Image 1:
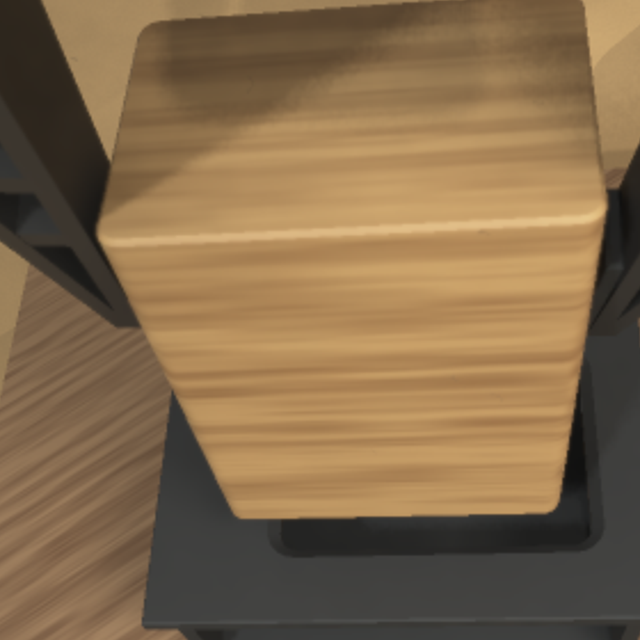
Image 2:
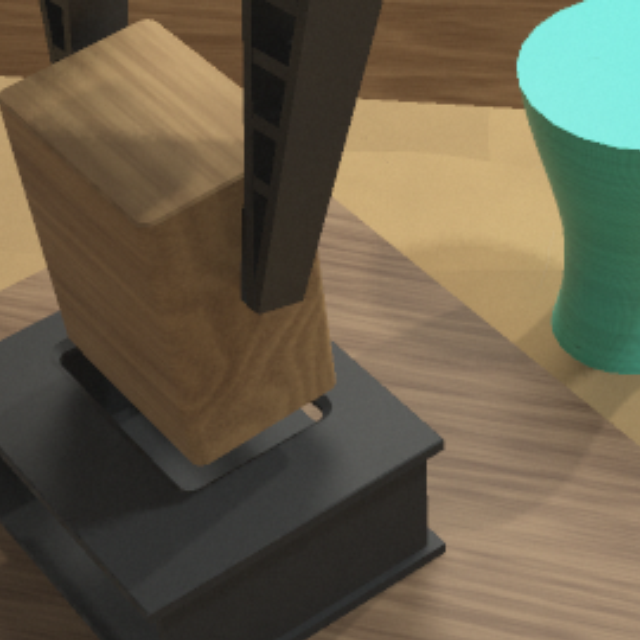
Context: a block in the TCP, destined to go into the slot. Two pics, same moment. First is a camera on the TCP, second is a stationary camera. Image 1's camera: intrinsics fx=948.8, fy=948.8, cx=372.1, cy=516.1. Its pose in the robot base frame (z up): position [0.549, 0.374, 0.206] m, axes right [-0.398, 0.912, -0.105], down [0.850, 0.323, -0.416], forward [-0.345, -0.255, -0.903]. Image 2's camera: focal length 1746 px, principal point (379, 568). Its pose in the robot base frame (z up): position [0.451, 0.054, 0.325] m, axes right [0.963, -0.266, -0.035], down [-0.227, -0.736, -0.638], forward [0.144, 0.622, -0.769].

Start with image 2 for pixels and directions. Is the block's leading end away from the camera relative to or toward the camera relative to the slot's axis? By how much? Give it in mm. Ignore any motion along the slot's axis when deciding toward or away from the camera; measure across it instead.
Toward, 5.1 mm
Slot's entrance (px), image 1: (432, 448)
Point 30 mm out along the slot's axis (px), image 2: (171, 276)
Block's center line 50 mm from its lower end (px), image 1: (363, 203)
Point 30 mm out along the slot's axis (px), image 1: (423, 353)
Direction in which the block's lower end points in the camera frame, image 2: [0.08, 0.62, 0.78]
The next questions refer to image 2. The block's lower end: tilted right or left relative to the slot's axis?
Right
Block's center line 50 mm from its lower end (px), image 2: (158, 175)
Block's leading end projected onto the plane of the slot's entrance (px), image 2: (205, 394)
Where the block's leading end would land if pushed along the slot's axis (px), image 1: (399, 452)
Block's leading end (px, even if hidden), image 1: (394, 422)
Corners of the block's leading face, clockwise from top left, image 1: (252, 345), (544, 334), (556, 511), (233, 518)
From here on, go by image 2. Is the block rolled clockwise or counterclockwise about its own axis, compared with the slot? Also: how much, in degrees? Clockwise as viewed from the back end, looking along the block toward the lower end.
0°
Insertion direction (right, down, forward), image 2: [0.03, 0.64, 0.77]
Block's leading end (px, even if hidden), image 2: (199, 359)
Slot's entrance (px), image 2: (188, 380)
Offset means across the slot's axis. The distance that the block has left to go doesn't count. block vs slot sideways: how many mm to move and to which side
3.2 mm, left
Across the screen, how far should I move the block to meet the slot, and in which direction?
3.2 mm to the left
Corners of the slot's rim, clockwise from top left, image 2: (52, 352), (190, 281), (328, 409), (186, 490)
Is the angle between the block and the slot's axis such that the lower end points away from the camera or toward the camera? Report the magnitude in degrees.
Away, 1°
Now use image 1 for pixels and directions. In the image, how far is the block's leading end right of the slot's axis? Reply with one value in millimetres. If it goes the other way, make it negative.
-6.0
